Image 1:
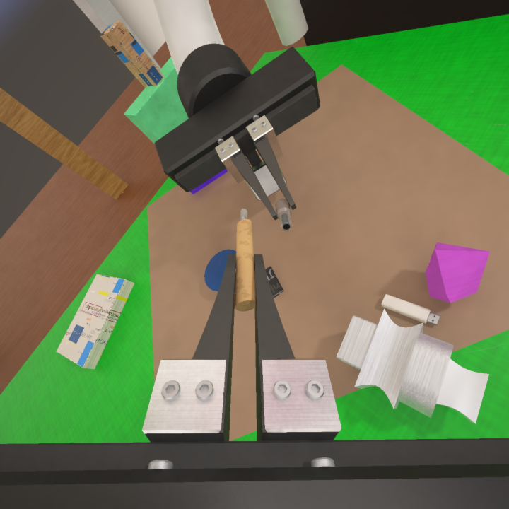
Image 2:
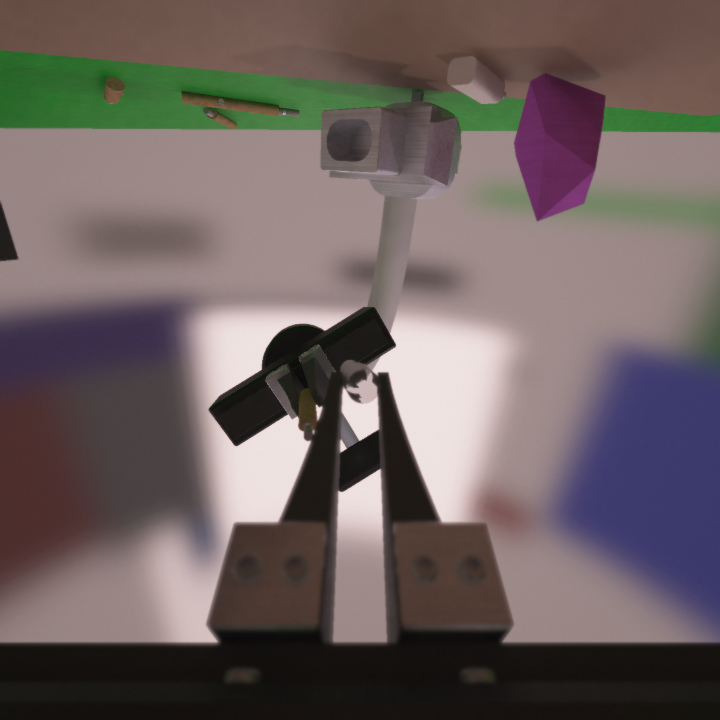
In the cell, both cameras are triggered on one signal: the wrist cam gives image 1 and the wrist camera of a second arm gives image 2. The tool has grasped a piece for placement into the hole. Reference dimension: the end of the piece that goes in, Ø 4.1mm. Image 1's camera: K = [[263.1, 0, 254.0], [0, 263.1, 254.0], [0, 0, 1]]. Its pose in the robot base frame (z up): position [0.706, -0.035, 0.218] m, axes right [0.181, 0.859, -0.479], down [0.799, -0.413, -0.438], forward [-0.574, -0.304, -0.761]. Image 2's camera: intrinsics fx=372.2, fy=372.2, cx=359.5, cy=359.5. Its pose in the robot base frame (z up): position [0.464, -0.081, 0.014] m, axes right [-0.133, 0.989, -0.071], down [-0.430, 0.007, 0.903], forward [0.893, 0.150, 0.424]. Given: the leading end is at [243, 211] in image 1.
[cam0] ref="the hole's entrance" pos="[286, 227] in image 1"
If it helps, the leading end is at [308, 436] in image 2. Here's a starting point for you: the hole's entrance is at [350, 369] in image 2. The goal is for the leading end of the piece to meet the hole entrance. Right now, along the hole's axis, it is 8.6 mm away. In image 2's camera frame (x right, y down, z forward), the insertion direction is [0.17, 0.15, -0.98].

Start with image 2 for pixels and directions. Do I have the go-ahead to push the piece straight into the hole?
Not yet. Shift the piece 23.9 mm right and 23.6 mm to the near side. Then guide it straight in.
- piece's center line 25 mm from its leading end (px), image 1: [244, 235]
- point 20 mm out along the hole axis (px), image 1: [290, 245]
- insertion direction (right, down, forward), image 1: [-0.02, -0.64, 0.77]
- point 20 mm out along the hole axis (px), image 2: [343, 361]
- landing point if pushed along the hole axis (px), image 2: [309, 444]
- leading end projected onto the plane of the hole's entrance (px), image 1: [244, 204]
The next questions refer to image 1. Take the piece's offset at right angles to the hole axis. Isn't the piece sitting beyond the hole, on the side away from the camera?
No
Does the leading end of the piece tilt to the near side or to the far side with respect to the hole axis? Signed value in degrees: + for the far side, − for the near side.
0
